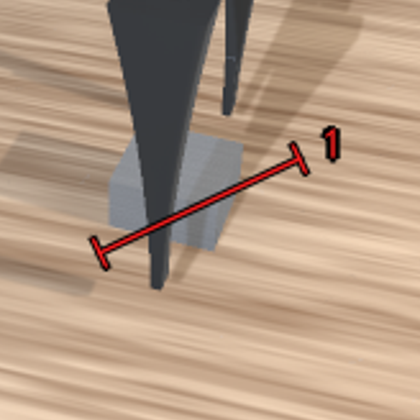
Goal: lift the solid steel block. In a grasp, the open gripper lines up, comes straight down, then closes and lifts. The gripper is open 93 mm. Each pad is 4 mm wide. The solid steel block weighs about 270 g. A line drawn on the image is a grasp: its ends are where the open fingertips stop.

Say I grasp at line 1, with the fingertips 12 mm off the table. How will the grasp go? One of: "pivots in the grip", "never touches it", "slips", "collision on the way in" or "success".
slips
